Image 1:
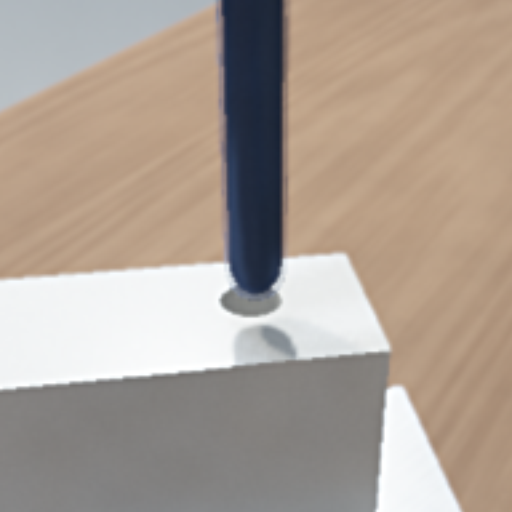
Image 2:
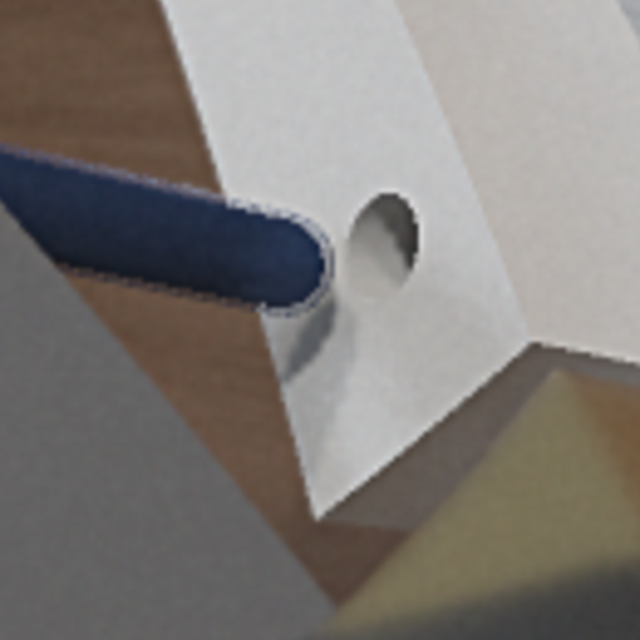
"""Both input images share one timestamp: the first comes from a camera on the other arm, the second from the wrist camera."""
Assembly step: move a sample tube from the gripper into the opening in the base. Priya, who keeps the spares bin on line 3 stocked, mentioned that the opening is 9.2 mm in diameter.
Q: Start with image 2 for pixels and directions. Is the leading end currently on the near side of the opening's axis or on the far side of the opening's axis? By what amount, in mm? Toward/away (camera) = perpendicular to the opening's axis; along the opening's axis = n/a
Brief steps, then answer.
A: Image 2: leading end at x=320, y=272, opening at x=381, y=247
Image 1: leading end at x=255, y=295, opening at x=250, y=300
Let g be the gap along the axis, d the offset away from image 2's camera, and s the offset downward in image 2
s ≈ 3.1 mm
In image 2 it looks 4.7 mm out along the axis: 0.74 g + 0.67 d - 0.01 s = 4.7
In image 1 it looks 0.7 mm out along the axis: 0.85 g - 0.43 d - 0.29 s = 0.7
Solving: g = 3.5 mm, d = 3.2 mm
Answer: 3.2 mm to the far side

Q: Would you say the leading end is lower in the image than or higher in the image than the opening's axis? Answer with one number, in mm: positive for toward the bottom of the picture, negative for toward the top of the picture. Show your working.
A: Leading end at x=320, y=272, opening at x=381, y=247
Gap along the axis ≈ 3.5 mm
Pushed straight in, it lands at x=350, y=278
Its miss has a component of 36.9 px toward the bottom of the picture
Scale that way ≈ 12.06 px/mm
Offset = 36.9 / 12.06 = 3.1 mm
Answer: +3.1

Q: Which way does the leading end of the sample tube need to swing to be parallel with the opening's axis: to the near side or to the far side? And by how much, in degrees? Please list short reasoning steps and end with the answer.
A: If it were straight, the sample tube would be seen about 50° from end-on
It's seen about 49° from end-on
Its rear end leans 50 - 49 = 1° to the near side, so its leading end points to the far side
Answer: 1° to the near side
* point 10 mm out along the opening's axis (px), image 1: x=249, y=238
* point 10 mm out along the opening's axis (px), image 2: x=294, y=227
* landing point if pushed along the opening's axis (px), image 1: x=256, y=316
